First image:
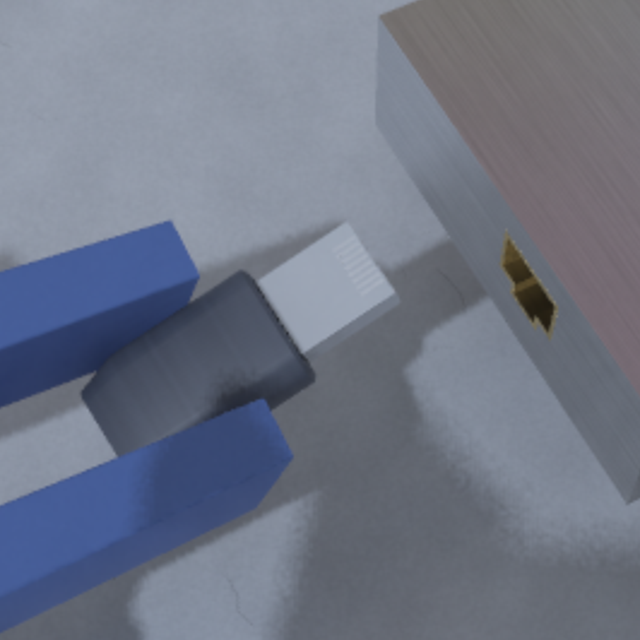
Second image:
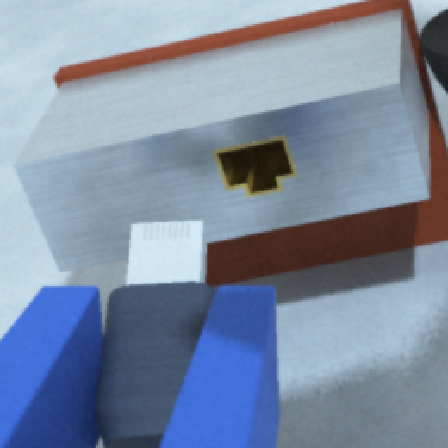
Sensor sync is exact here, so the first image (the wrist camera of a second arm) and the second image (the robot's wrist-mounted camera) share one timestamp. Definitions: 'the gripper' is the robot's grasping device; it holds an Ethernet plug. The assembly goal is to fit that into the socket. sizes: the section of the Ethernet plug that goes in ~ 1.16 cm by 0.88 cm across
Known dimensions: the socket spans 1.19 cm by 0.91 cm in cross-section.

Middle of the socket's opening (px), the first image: (528, 285)
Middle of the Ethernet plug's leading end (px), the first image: (375, 261)
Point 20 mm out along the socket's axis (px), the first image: (394, 347)
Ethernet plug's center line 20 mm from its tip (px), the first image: (250, 344)
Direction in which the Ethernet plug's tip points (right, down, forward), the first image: [0.84, -0.55, -0.04]
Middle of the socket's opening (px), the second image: (255, 163)
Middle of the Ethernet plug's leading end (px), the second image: (169, 234)
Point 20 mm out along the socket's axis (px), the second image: (241, 221)
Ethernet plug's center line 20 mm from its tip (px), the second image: (163, 329)
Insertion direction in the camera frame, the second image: [0.00, -0.47, 0.88]
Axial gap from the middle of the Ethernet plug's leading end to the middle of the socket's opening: 0.0153 m
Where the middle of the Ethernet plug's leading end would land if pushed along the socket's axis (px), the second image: (184, 189)
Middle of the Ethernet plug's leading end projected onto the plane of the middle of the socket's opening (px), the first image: (474, 217)
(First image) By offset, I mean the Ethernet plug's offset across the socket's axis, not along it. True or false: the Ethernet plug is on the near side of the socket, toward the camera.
False
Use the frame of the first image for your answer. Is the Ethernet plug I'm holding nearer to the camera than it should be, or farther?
It's farther than it should be.
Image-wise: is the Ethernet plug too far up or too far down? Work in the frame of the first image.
Too far up
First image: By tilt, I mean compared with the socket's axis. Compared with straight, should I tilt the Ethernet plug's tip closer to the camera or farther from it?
Farther from the camera.
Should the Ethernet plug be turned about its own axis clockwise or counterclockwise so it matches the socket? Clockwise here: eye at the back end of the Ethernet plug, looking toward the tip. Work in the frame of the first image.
Counterclockwise
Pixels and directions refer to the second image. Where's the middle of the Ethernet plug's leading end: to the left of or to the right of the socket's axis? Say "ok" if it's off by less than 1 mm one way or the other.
Left
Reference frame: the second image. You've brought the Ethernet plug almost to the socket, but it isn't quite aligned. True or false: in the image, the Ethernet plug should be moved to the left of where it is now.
False
